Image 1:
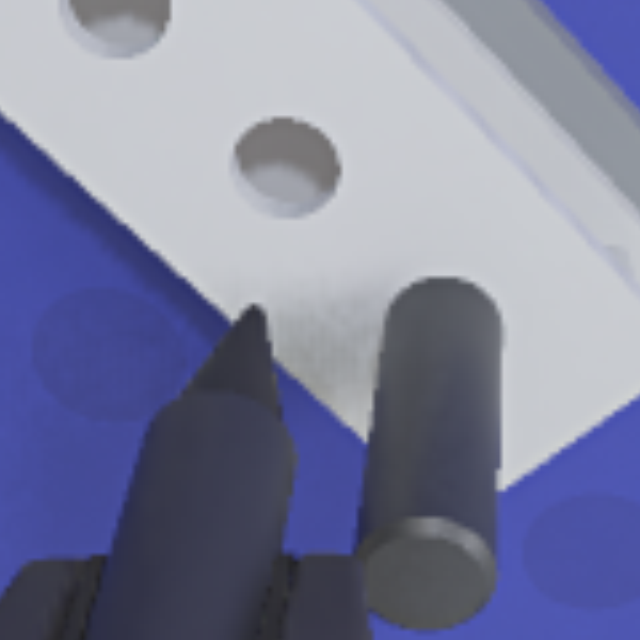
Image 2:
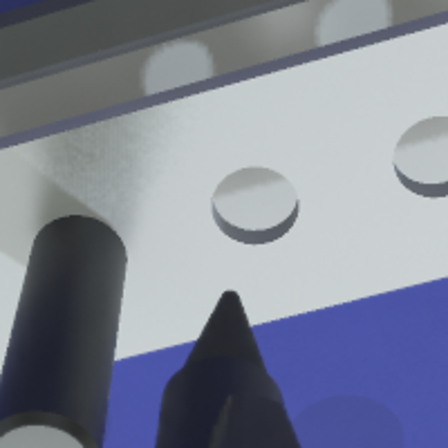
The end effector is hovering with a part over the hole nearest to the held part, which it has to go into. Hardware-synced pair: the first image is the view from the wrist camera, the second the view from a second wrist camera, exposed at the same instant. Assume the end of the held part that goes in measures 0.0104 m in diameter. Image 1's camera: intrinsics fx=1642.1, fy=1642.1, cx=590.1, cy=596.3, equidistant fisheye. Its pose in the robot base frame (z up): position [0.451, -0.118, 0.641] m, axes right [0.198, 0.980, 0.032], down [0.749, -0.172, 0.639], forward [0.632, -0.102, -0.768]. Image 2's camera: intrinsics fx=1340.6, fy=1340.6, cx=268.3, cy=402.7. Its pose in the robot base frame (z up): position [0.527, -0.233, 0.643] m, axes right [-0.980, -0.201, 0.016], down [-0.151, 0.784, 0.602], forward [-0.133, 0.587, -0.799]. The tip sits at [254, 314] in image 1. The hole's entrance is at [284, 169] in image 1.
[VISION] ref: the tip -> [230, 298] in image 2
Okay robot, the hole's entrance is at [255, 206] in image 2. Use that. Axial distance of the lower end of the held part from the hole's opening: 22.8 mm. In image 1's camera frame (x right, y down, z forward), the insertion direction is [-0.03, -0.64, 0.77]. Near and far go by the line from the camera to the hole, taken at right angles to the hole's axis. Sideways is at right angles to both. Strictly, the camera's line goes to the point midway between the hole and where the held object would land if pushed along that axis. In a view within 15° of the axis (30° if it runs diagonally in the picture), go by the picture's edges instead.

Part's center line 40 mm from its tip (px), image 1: [177, 636]
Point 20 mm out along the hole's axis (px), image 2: [256, 293]
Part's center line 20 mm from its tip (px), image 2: [222, 407]
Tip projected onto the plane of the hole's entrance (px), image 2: [231, 197]
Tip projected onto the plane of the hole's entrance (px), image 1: [287, 198]
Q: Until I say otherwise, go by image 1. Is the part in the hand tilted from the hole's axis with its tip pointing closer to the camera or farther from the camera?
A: Closer
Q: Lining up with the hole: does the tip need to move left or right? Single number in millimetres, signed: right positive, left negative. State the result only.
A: -1.1
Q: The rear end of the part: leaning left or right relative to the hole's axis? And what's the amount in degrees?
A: Right, 0.6°
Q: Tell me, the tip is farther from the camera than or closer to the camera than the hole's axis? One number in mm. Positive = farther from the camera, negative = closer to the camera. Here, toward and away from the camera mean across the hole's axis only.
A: 3.0
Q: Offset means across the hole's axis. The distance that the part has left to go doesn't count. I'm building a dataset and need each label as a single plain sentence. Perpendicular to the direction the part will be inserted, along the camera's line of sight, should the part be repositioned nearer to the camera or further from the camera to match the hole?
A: It should be repositioned nearer to the camera.
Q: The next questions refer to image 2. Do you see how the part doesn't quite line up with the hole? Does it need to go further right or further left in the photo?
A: It needs to go further right.
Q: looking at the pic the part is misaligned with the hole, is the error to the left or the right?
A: to the left
